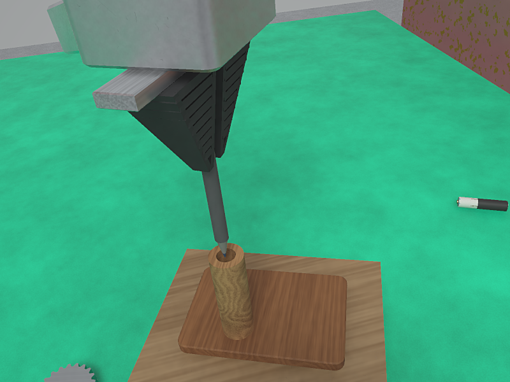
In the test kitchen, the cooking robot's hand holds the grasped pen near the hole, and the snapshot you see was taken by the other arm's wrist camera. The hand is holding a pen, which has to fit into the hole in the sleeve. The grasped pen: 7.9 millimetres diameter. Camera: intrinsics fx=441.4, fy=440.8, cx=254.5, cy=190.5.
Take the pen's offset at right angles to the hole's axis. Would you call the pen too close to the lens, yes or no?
Yes

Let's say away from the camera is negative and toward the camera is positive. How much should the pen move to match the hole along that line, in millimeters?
-1.3 mm

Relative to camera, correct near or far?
Far
